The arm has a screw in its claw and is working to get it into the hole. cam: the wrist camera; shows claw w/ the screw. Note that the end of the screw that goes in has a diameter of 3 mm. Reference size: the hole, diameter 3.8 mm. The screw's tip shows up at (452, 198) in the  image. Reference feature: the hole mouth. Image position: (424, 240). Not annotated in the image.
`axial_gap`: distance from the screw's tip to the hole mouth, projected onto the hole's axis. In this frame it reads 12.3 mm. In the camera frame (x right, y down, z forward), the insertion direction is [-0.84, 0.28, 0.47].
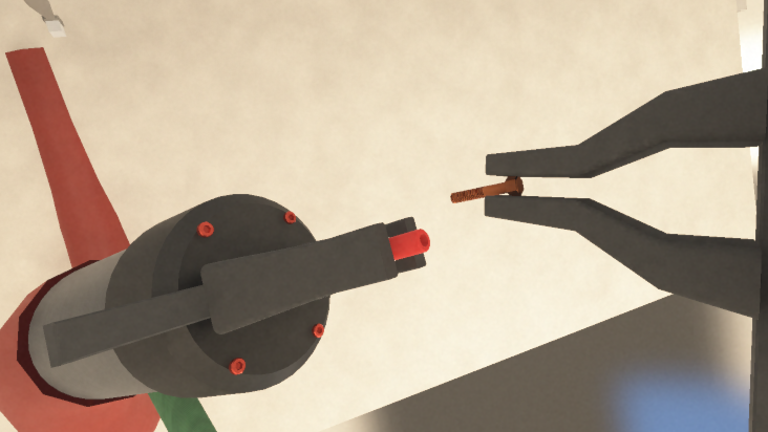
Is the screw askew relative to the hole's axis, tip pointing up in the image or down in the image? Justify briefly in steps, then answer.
Tip at (452, 198)
10 mm back along its center line: (485, 191)
If it were straight, that would be at (485, 187)
The difference has a component of 3.8 px down in the image
At about 3.86 px/mm, that's 3.8 / 3.86 = 1.0 mm
Its back end leans asin(1.0 / 10) = 6° that way, so its tip points up in the image
Answer: up
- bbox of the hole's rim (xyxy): [419, 233, 428, 246]
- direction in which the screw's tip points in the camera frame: [-0.86, 0.18, 0.48]
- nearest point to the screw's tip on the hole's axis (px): (460, 229)
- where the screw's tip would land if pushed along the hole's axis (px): (416, 210)
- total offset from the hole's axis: 8.7 mm
